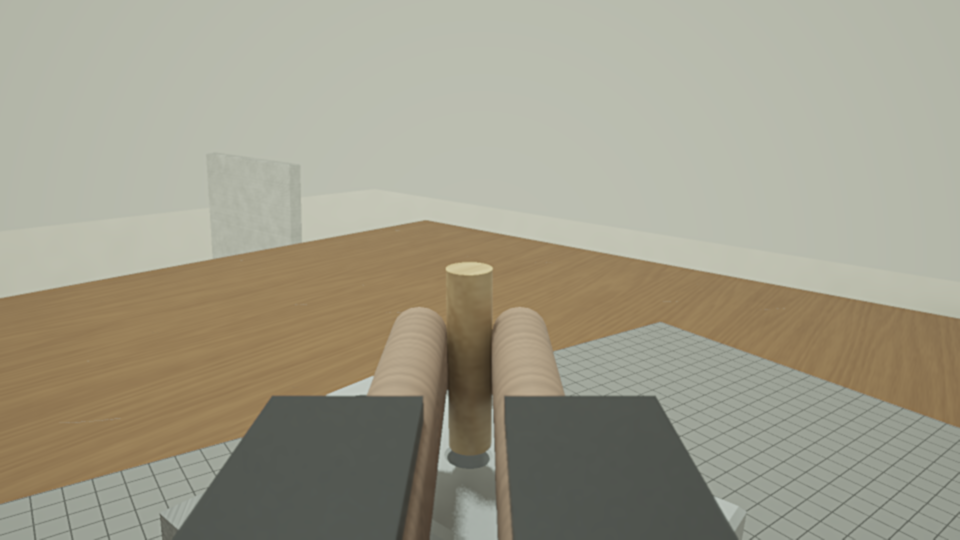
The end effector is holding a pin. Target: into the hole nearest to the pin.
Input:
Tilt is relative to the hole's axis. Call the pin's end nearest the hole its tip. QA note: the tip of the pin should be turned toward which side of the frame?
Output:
Left

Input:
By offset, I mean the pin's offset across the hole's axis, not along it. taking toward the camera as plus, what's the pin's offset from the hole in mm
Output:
+6.5 mm

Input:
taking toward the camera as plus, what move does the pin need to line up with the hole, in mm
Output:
-6.5 mm
